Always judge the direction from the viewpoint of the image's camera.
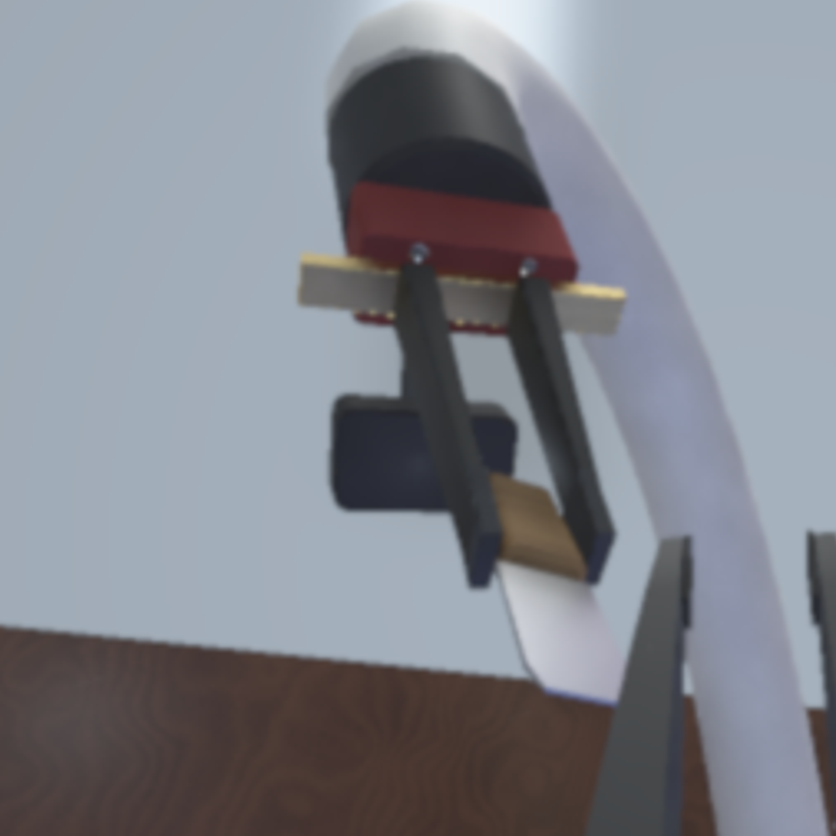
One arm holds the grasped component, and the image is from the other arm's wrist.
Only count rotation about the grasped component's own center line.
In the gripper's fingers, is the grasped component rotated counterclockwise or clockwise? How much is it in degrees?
clockwise, 13 degrees
